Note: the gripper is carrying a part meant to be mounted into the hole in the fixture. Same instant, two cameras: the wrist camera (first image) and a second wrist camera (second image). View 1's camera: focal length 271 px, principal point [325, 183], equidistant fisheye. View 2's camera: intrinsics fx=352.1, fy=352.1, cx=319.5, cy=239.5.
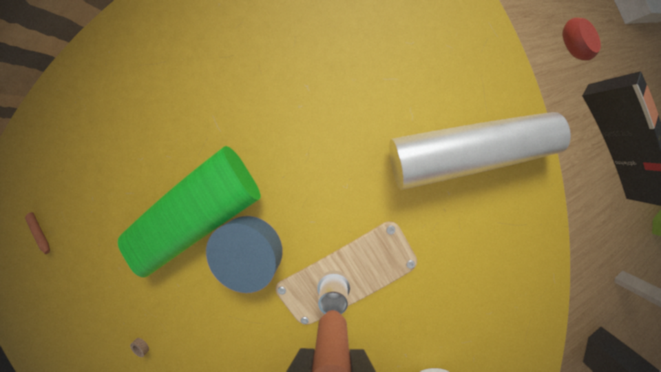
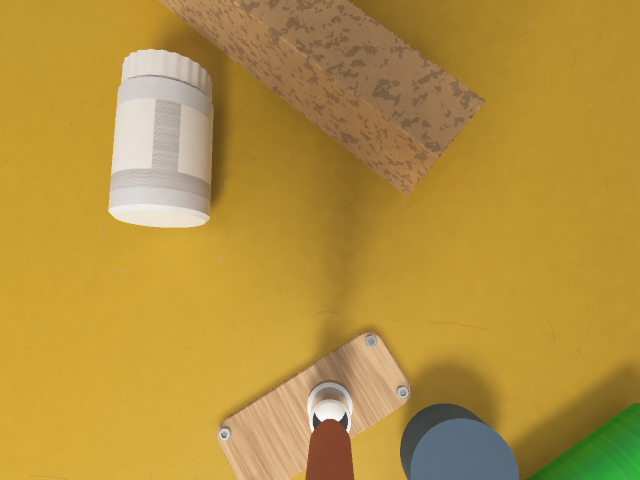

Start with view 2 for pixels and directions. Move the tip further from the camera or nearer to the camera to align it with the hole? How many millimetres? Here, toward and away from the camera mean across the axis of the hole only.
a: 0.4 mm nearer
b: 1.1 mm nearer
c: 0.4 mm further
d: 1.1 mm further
d

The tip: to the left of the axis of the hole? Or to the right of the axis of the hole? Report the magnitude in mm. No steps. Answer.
Left, 0.1 mm

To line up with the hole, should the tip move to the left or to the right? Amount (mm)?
Right, 0.1 mm

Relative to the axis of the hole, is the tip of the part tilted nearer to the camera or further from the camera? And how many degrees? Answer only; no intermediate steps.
Nearer, 7.2°

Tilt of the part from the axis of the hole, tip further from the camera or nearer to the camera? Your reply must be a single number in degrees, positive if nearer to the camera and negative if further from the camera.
7.2
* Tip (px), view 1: [332, 317]
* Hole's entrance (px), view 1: [333, 304]
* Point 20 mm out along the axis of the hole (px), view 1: [332, 323]
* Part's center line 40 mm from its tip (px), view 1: [331, 360]
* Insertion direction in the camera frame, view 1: [0.05, -0.10, 0.99]
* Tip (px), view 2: [330, 430]
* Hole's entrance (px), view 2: [330, 421]
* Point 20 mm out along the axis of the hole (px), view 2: [330, 441]
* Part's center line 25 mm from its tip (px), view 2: [329, 472]
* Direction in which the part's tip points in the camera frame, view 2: [0.03, 0.03, 1.00]
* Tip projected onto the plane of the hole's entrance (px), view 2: [330, 418]
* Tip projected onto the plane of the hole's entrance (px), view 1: [333, 305]
